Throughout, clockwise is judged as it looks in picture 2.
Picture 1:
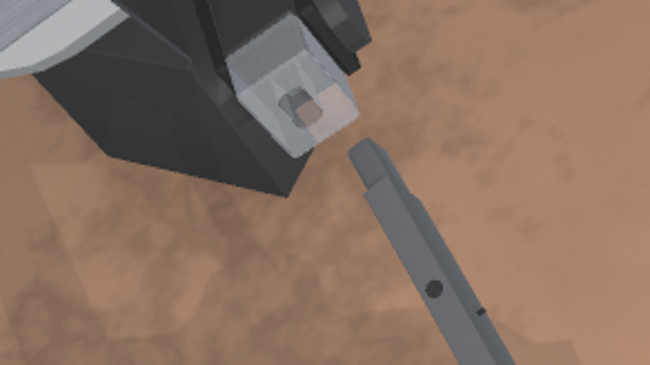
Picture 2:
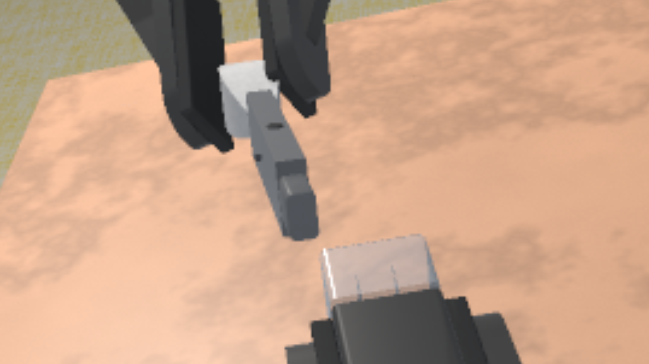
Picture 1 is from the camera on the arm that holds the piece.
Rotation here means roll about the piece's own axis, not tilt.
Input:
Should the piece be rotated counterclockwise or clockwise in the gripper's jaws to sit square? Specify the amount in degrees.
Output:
Counterclockwise, 22 deg
